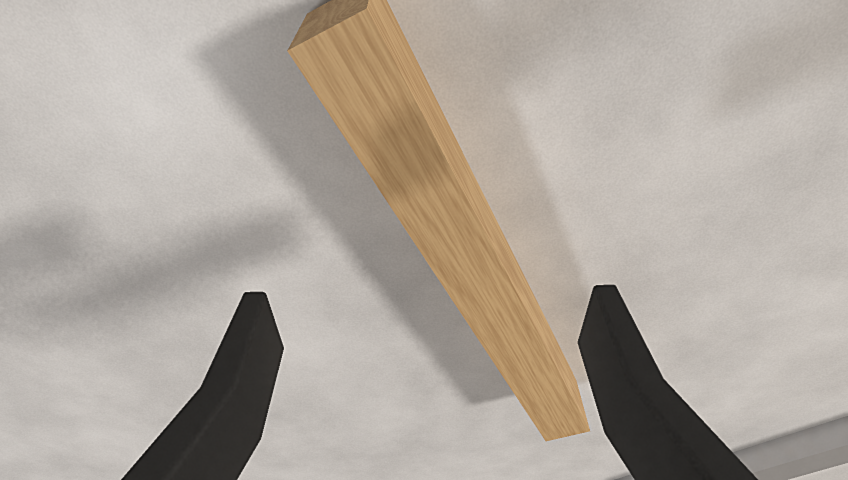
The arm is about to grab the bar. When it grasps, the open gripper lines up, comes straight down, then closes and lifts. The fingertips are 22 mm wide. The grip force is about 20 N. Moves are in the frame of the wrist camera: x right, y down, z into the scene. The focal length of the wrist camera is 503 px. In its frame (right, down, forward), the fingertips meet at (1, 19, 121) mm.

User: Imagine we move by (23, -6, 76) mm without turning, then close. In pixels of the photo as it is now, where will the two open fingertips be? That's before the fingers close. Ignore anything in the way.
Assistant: (392, 274) and (582, 270)

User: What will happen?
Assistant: It's held firmly, and lifts cleanly.
